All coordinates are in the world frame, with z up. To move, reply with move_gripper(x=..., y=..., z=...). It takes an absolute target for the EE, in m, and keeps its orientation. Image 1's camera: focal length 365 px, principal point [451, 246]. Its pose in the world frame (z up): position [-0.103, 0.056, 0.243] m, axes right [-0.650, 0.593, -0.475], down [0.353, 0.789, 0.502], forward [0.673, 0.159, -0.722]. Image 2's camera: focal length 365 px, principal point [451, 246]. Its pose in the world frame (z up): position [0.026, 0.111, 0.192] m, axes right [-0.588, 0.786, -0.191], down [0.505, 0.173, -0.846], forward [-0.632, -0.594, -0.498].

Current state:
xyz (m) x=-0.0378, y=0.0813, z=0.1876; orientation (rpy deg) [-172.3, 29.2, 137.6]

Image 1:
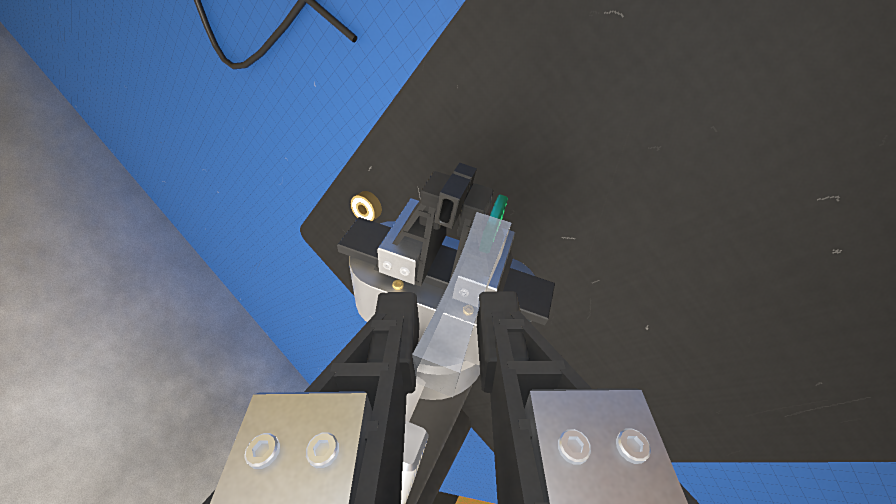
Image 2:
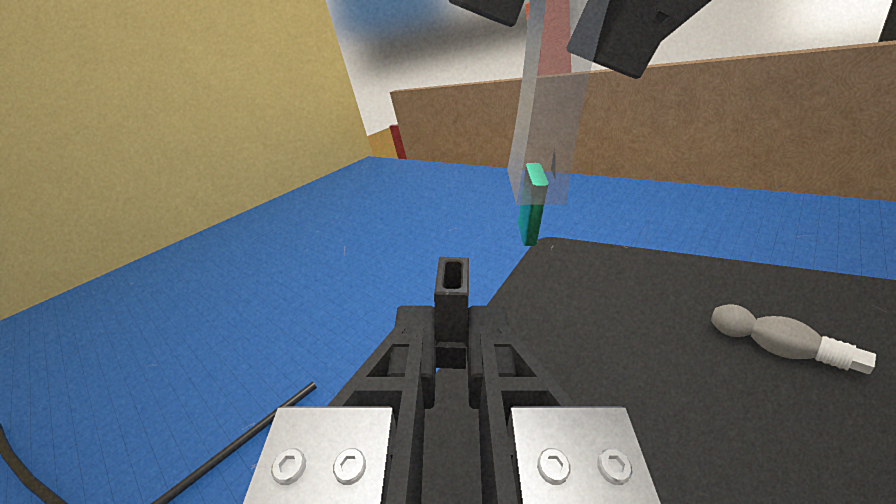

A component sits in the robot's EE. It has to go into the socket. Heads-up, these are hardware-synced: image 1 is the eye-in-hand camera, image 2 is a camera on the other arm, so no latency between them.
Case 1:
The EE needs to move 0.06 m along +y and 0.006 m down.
move_gripper(x=-0.0378, y=0.1413, z=0.1816)
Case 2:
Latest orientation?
[-172.3, 29.2, 137.6]
